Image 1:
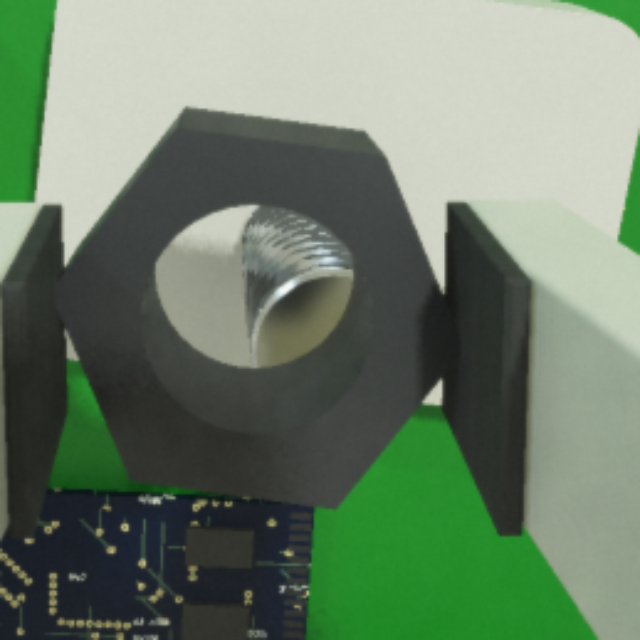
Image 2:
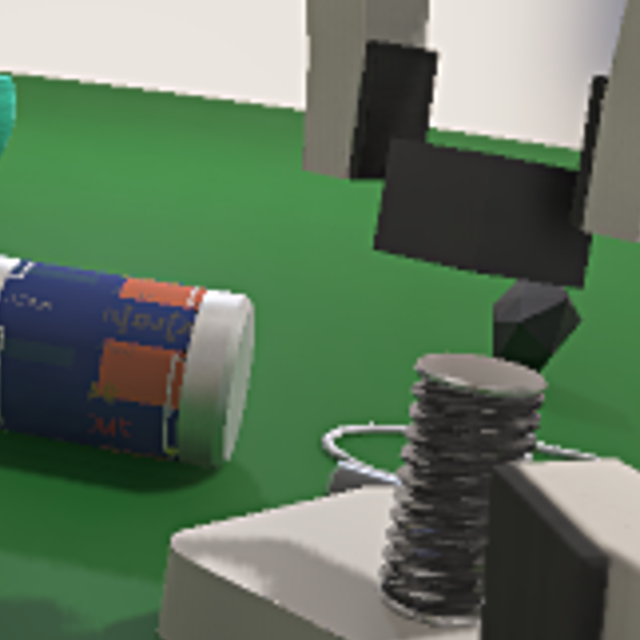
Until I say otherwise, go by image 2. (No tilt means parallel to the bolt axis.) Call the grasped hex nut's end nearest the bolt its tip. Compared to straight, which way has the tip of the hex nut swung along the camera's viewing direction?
Toward the camera
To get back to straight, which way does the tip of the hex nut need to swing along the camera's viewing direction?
Away from the camera
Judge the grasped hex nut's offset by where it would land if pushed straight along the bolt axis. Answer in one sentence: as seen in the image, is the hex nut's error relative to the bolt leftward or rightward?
Its error is leftward.
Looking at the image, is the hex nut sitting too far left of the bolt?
Yes
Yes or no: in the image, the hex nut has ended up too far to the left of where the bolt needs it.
Yes
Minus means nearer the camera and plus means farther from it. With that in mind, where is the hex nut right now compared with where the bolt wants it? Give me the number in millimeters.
+17 mm
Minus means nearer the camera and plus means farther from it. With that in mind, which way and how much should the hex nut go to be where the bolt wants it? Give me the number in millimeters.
-17 mm
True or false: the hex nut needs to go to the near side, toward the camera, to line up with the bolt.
True
